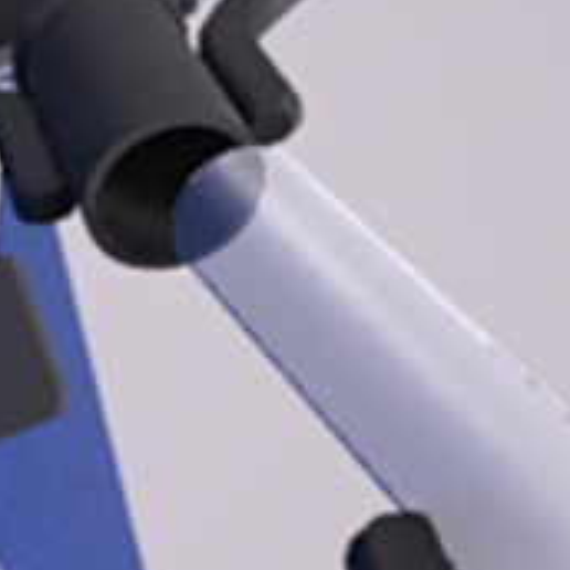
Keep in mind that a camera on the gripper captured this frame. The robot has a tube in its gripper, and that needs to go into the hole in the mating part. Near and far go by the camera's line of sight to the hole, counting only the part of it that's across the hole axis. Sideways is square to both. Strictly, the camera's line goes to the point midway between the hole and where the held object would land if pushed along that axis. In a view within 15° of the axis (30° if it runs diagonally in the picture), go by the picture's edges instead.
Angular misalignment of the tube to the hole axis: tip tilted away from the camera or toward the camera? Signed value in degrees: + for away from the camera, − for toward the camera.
-6
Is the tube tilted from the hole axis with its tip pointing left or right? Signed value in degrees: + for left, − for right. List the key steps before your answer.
Tip at (230, 203)
30 mm back along its center line: (416, 394)
If it were straight, that would be at (352, 409)
The difference has a component of 64.1 px right
At about 12.31 px/mm, that's 64.1 / 12.31 = 5.2 mm
Its back end leans asin(5.2 / 30) = 10° that way, so its tip points left
So: 10
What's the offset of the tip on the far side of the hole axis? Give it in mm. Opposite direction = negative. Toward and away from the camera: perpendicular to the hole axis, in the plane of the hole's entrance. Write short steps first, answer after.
Tip at (230, 203), hole at (175, 195)
Gap along the axis ≈ 7.2 mm
Pushed straight in, it lands at (207, 165)
Its miss has a component of 10.0 px toward the camera
Scale that way ≈ 7.2 px/mm
Offset = 10.0 / 7.2 = 1.4 mm
So: -1.4
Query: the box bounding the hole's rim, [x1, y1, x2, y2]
[96, 124, 253, 260]
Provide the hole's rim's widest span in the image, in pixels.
165 px
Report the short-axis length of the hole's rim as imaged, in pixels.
126 px
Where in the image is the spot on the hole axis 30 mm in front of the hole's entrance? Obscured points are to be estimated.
(276, 385)
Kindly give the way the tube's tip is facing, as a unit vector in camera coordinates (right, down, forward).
[-0.39, -0.57, 0.72]
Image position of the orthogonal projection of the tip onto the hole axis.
(195, 234)
